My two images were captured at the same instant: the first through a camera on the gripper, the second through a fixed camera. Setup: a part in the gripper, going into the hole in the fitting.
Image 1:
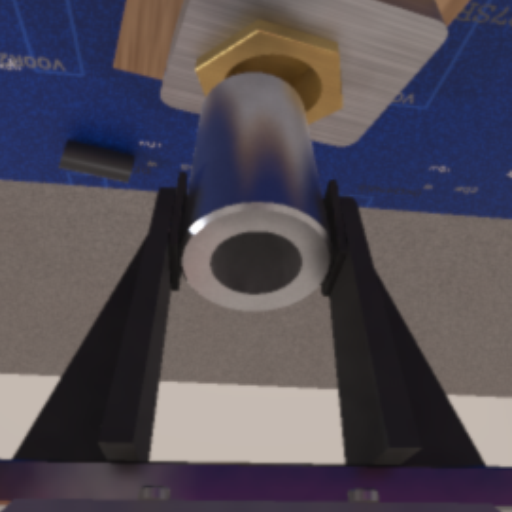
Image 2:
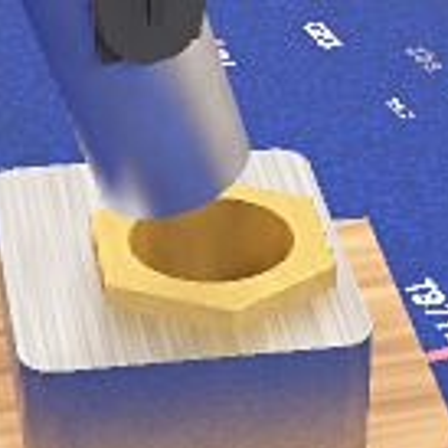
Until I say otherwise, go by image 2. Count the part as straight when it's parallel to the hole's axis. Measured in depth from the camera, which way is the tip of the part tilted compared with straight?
Away from the camera

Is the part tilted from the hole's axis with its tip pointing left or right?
right

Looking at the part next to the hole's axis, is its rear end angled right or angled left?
left

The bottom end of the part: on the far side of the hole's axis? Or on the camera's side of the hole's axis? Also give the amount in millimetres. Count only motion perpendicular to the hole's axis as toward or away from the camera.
13 mm to the camera's side

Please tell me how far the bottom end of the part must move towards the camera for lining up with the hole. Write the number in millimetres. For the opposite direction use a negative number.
-13
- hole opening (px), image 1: (272, 90)
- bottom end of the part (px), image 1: (252, 118)
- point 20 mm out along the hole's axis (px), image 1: (272, 128)
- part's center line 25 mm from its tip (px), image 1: (253, 163)
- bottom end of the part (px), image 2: (174, 168)
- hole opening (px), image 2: (211, 238)
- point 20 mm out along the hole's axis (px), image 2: (210, 165)
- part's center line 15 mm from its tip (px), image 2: (154, 114)
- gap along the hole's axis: 26 mm
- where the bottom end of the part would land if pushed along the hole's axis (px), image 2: (177, 265)
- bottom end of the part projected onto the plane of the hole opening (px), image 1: (254, 67)

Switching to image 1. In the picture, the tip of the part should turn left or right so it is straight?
right
